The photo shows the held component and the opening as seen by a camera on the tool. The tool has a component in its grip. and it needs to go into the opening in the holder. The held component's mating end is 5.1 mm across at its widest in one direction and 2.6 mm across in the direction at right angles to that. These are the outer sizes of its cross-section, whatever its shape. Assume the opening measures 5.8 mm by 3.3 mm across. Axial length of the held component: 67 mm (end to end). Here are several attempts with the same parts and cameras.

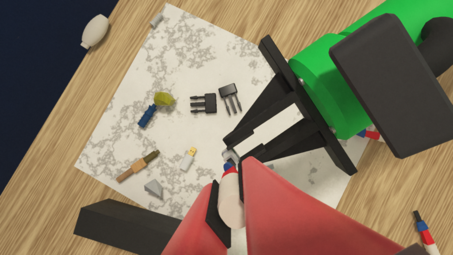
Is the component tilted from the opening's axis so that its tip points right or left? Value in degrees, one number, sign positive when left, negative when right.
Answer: 0.1

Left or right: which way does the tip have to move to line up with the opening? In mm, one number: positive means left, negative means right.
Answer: 0
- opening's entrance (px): [231, 162]

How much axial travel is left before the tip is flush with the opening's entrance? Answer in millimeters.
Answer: Can't tell exactly when looking along the axis: about 0 to 5 mm. A side view would help.

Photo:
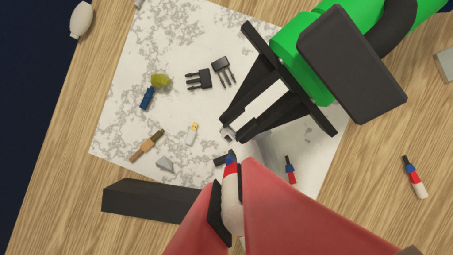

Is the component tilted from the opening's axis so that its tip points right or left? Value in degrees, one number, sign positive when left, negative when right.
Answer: 0.0

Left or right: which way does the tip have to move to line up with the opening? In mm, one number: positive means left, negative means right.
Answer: 2
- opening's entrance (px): [228, 138]
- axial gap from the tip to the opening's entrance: 26 mm

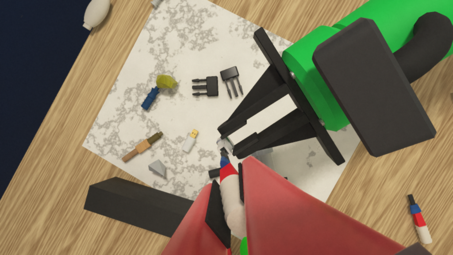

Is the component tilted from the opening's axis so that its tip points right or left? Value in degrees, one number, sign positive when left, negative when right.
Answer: 8.2

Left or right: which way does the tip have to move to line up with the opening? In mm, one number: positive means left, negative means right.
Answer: 0
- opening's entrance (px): [224, 151]
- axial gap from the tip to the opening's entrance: 10 mm

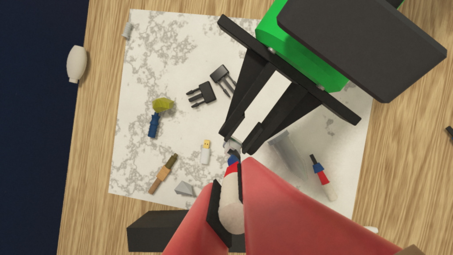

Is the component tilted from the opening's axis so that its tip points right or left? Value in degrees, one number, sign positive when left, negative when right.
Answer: -0.9

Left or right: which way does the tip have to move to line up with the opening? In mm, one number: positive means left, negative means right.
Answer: 2
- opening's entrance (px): [232, 153]
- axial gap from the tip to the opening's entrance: 0 mm

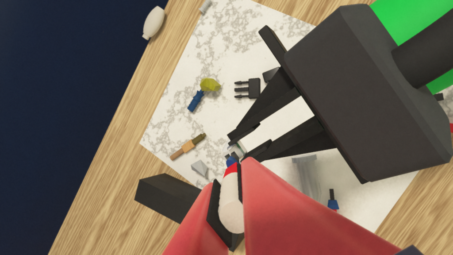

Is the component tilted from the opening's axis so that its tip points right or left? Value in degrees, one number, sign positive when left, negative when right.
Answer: 16.1

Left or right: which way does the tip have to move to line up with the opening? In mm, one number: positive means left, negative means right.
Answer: 4
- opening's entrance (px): [229, 158]
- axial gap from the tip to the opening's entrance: 1 mm

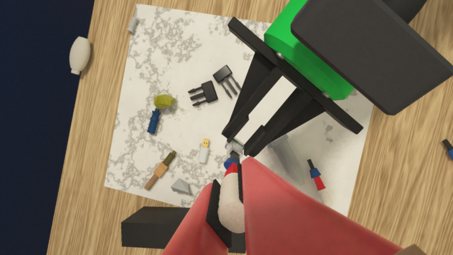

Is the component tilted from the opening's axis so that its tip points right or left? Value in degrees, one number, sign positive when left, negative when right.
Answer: 0.1

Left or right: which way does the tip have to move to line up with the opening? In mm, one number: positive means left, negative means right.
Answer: 0
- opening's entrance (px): [234, 154]
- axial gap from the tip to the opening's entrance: 1 mm

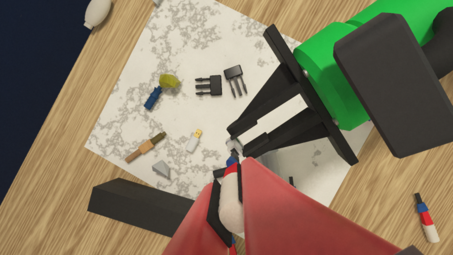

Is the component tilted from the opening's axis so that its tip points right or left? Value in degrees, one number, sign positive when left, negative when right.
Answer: 0.0

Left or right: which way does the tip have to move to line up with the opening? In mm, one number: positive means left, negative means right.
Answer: 0
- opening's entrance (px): [234, 152]
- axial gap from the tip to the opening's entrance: 5 mm

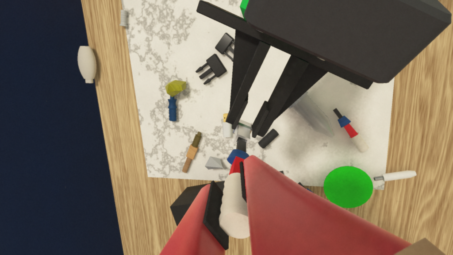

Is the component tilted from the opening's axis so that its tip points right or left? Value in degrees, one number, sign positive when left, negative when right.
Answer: 0.1

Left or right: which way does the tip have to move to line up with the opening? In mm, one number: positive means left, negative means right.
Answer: 0
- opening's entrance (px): [241, 140]
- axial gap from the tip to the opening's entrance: 2 mm
